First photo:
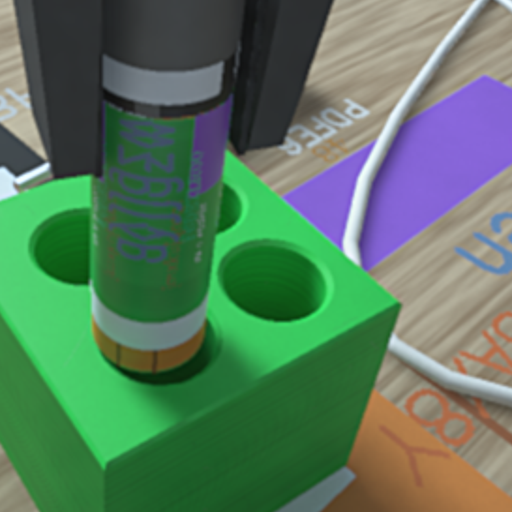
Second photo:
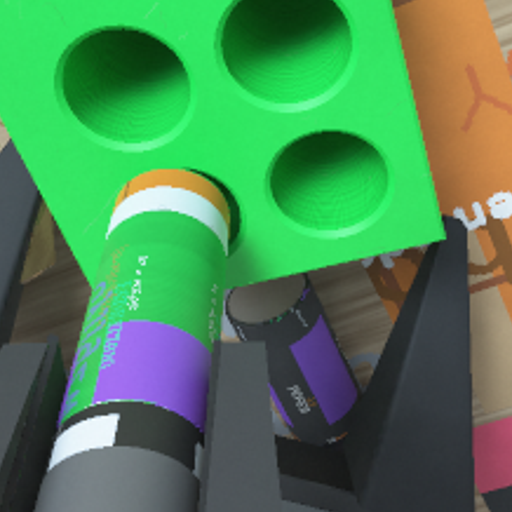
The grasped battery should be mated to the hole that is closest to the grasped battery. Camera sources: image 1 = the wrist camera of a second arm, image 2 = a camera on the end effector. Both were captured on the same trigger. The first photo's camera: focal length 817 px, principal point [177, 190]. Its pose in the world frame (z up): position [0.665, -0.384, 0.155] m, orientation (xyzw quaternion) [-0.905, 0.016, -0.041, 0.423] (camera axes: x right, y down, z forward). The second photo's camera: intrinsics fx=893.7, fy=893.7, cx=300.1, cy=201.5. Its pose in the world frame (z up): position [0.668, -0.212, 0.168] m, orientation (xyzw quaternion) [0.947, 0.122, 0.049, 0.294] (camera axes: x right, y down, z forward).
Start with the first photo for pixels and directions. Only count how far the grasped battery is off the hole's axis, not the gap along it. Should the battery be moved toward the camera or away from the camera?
toward the camera

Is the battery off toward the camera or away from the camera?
away from the camera

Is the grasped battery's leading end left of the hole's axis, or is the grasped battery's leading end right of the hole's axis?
left

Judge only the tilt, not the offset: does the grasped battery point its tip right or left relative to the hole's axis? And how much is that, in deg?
0 degrees

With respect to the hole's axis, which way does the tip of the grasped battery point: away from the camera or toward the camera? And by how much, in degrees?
0 degrees

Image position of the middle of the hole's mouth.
[159, 334]

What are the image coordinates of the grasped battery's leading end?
[148, 328]

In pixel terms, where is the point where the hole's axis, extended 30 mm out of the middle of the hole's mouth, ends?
[169, 193]

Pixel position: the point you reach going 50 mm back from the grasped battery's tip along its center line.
[162, 63]

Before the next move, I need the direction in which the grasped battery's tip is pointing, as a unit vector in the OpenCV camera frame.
[-0.06, 0.77, 0.64]

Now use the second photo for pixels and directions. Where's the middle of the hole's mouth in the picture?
[182, 221]

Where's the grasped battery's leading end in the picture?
[172, 214]

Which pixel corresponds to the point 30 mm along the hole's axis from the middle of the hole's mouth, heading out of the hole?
[163, 353]

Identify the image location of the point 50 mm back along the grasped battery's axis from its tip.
[129, 469]

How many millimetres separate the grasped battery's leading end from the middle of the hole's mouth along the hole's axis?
0 mm

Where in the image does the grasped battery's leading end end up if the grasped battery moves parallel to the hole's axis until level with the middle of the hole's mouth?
[172, 213]

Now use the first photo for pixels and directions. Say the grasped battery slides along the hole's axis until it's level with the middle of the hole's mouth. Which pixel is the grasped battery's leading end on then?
[148, 329]

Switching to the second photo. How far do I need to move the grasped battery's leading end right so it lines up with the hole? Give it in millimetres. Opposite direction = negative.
2

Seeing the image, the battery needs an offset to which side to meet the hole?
The right

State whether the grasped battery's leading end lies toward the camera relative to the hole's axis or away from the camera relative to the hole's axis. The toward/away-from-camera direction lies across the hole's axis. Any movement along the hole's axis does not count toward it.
toward

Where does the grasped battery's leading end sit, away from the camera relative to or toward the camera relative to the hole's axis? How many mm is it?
toward, 1 mm
